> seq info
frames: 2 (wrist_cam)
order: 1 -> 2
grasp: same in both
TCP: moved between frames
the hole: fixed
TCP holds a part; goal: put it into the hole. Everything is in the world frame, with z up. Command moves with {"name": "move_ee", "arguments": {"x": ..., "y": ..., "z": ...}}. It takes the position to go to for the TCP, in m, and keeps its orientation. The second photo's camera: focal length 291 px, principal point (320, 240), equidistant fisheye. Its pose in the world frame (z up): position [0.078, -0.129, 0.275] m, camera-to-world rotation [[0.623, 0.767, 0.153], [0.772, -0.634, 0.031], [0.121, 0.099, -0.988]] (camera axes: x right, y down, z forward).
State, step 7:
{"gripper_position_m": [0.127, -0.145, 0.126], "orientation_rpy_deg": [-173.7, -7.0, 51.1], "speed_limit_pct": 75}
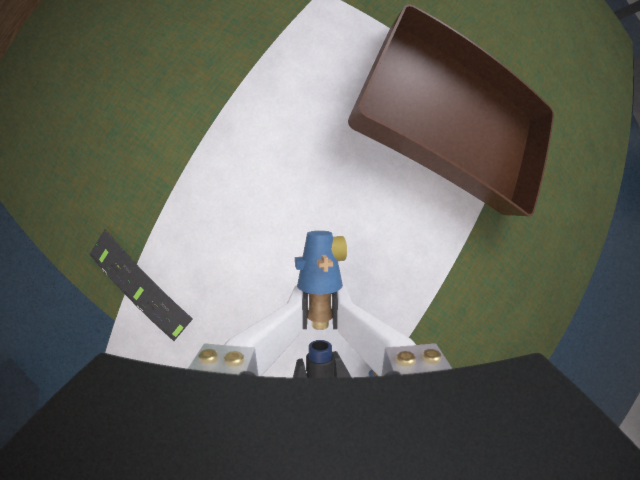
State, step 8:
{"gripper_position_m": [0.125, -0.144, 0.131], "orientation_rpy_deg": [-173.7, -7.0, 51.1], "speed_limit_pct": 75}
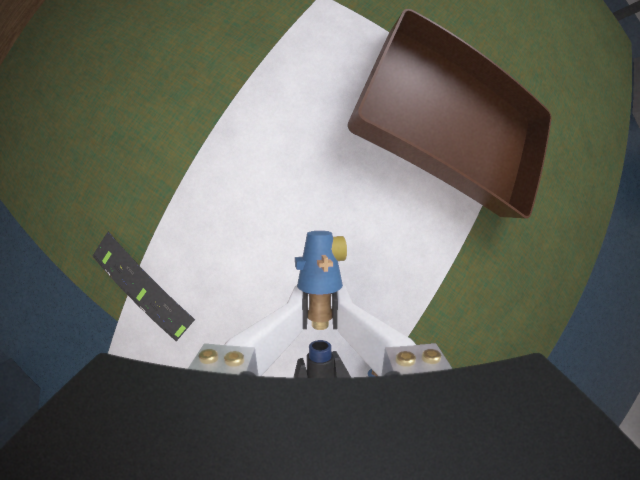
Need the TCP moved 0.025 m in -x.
{"name": "move_ee", "arguments": {"x": 0.100, "y": -0.144, "z": 0.131}}
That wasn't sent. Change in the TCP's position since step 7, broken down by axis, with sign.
[-0.002, 0.001, 0.005]
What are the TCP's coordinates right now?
[0.125, -0.144, 0.131]
